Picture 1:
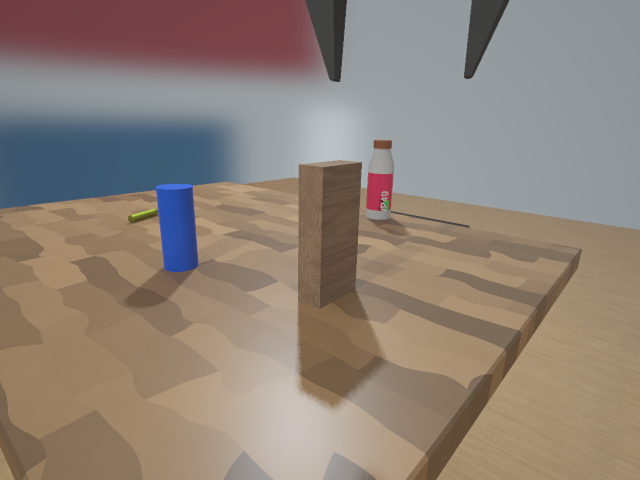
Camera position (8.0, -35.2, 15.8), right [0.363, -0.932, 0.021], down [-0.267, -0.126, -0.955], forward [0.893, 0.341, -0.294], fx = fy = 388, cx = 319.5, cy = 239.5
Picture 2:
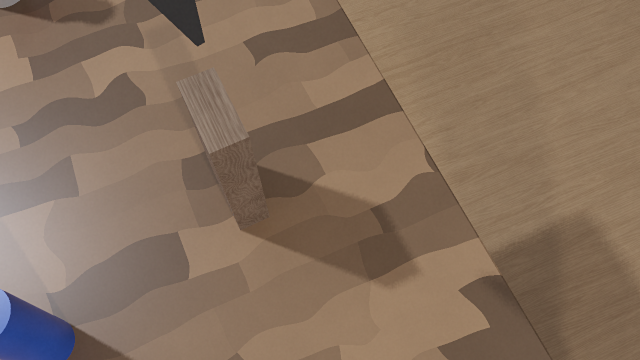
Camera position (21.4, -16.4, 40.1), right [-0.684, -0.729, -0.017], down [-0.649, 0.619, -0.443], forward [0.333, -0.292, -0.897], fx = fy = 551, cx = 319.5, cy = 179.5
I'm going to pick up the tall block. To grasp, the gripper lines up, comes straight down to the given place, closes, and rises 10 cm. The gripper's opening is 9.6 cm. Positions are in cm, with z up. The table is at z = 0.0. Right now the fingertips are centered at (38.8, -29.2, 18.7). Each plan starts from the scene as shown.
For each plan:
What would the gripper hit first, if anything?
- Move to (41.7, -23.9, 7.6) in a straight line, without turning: Nothing
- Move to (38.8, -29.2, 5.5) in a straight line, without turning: The tall block
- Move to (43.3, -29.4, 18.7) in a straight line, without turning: Nothing
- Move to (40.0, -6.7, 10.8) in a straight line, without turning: Nothing
